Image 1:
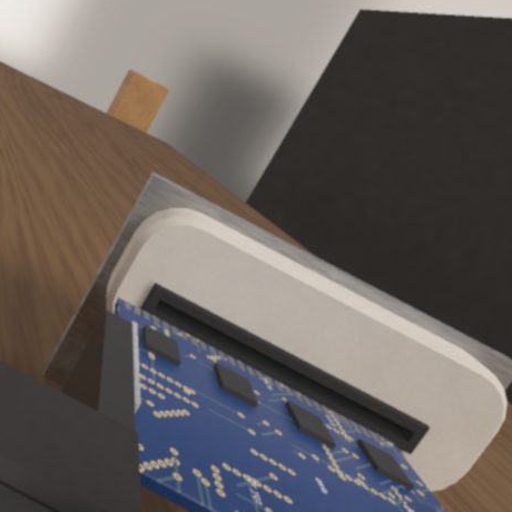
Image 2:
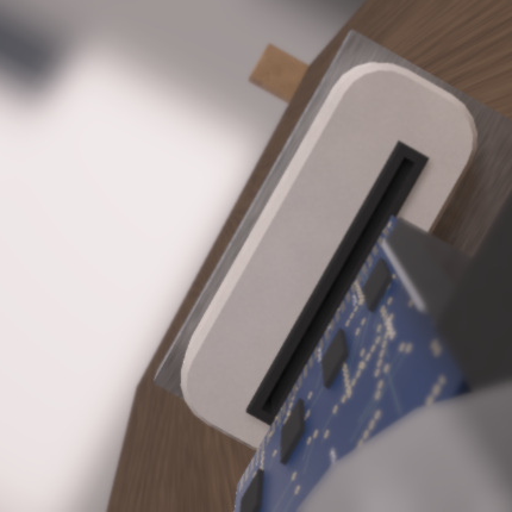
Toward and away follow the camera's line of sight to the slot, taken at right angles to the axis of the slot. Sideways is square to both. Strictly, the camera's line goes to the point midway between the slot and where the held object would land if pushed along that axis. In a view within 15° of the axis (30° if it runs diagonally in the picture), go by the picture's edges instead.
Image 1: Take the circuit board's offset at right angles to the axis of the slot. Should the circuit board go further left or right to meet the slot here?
right

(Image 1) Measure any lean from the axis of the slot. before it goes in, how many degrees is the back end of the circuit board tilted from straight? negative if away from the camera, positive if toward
+2°

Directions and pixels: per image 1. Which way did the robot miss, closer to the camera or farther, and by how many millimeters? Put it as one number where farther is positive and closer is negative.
-8.0 mm

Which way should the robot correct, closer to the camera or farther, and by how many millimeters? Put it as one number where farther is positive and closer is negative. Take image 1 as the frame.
+8.0 mm
